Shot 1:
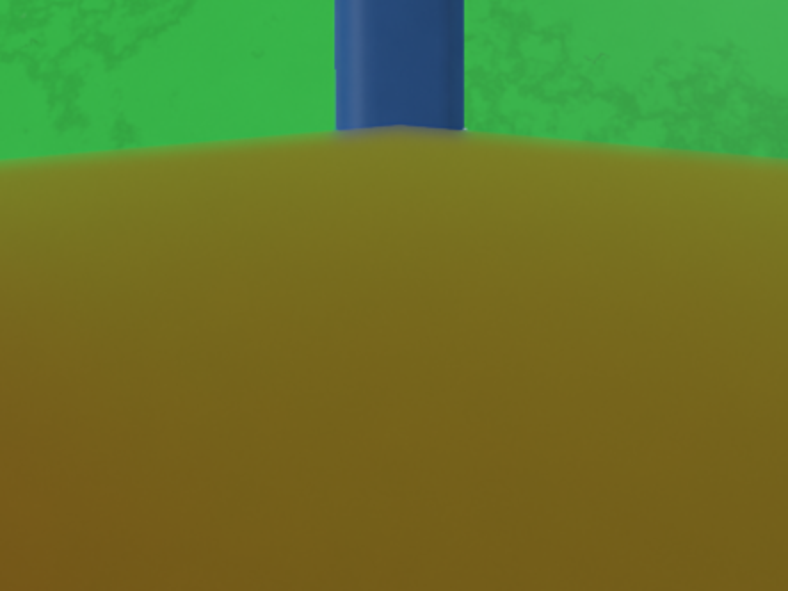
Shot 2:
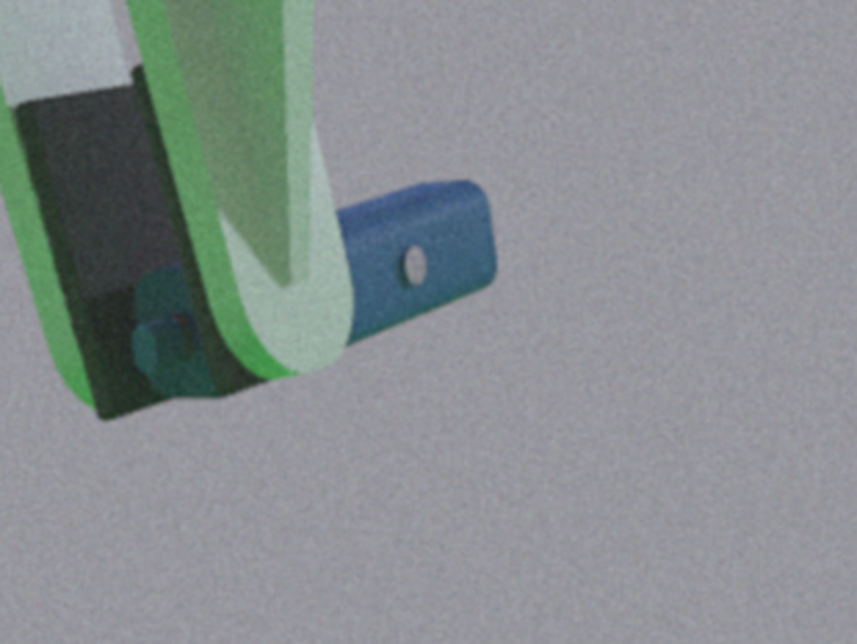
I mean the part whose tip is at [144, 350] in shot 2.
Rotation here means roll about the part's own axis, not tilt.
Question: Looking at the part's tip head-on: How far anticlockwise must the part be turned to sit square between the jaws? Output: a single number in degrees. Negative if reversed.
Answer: 9

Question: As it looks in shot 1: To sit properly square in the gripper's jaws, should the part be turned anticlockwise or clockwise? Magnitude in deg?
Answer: 9° clockwise

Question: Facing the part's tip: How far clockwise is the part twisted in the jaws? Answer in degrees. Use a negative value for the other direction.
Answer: 9

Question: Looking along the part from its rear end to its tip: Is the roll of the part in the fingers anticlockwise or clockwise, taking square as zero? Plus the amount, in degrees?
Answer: 9° anticlockwise
